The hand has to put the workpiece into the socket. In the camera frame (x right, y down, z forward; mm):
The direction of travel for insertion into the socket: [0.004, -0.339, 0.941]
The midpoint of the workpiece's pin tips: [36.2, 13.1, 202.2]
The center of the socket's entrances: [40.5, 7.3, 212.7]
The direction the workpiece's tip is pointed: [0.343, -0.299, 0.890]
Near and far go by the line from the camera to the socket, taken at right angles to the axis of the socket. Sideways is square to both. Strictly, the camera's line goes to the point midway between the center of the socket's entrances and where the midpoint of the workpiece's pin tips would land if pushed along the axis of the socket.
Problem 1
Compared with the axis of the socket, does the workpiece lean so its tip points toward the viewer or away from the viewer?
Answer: away
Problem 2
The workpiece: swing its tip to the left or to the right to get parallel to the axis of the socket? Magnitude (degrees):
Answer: left, 17°
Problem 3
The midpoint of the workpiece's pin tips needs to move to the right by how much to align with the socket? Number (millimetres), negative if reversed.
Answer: 4.6
